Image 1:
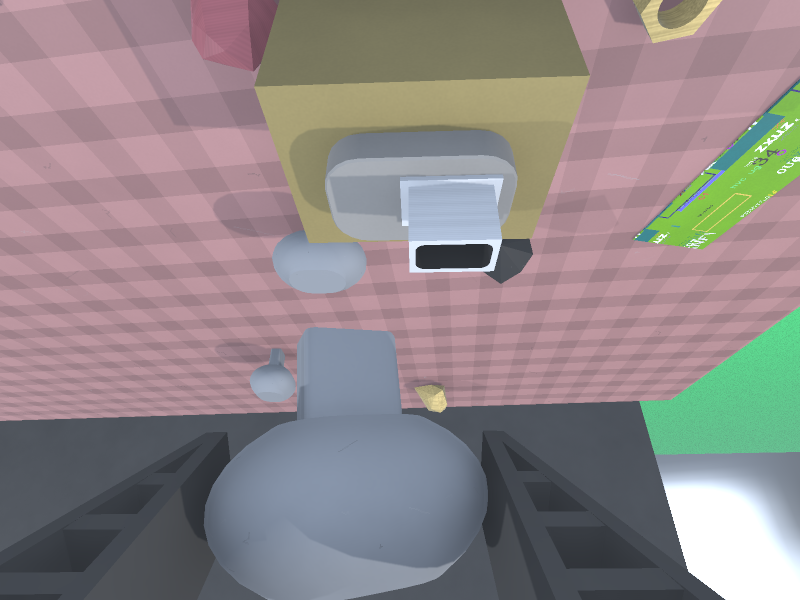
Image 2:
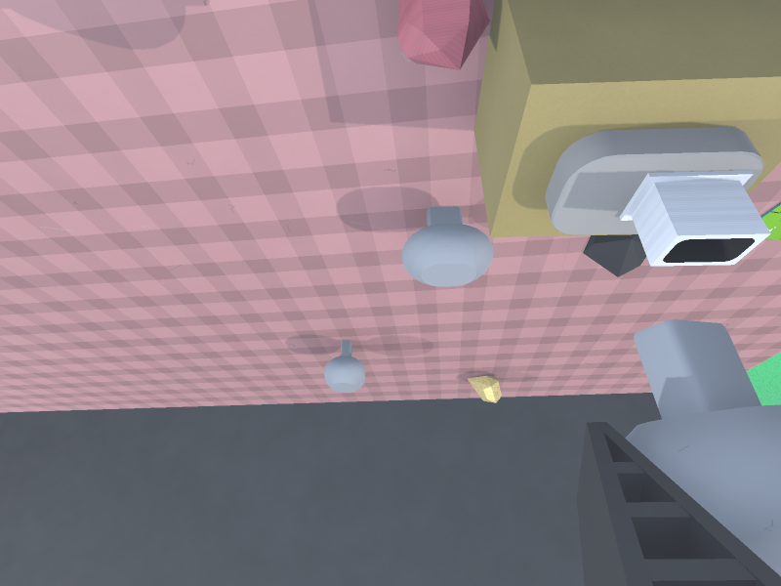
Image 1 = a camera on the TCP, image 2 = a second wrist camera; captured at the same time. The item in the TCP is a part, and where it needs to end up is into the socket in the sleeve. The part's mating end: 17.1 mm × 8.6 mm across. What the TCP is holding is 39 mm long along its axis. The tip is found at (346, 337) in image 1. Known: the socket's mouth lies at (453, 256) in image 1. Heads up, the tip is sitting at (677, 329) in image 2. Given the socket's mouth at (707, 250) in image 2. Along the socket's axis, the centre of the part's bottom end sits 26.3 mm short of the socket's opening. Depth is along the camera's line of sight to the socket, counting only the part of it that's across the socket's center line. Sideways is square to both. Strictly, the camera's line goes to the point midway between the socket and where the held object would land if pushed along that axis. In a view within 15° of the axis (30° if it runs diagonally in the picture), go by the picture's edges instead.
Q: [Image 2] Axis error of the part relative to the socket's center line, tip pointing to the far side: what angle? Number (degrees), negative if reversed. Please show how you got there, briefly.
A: If it were straight, the part would be seen about 69° from end-on
It's seen about 77° from end-on
Its back end leans 77 - 69 = 8° to the far side, so its tip points to the near side
Answer: -8
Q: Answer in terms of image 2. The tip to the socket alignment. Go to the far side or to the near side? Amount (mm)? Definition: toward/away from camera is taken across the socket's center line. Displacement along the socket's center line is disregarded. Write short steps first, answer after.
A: Image 2: tip at (677, 329), socket at (707, 250)
Image 1: tip at (346, 337), socket at (453, 256)
Let g be the gap along the axis, d the offset away from image 2's camera, and s the offset to the right in image 2
s ≈ -10.3 mm
In image 2 it looks 12.1 mm out along the axis: 0.88 g + 0.48 d + 0.02 s = 12.1
In image 1 it looks -20.8 mm across the axis (right is positive): 0.53 d + 0.85 s = -20.8
Solving: g = 26.4 mm, d = -22.7 mm
Answer: 22.7 mm to the far side
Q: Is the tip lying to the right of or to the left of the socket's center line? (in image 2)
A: left
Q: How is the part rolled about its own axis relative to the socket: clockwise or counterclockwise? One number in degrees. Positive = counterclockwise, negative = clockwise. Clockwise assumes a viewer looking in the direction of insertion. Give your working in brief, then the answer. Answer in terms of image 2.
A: Across its tip, its midline runs from (658, 336) to (699, 321)
Matched to the socket, that would run from (665, 335) to (691, 321)
So it's rolled about 25° clockwise
Answer: -25
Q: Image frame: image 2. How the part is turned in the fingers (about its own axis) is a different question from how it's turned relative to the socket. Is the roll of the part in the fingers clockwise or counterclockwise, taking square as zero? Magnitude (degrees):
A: 23 degrees clockwise
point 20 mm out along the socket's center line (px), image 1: (458, 332)
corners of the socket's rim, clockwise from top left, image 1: (415, 245), (494, 243), (488, 267), (415, 269)
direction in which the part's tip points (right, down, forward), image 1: [-0.10, -0.91, 0.41]
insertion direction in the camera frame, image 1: [0.00, -0.86, 0.51]
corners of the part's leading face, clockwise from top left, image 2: (630, 334), (670, 319), (725, 323), (684, 337)
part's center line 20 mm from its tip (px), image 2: (722, 439)
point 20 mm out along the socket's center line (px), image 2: (742, 324)
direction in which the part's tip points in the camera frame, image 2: [-0.10, -0.91, 0.41]
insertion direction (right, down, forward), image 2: [0.00, -0.86, 0.51]
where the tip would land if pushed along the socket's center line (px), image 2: (636, 222)
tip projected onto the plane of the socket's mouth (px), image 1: (354, 227)
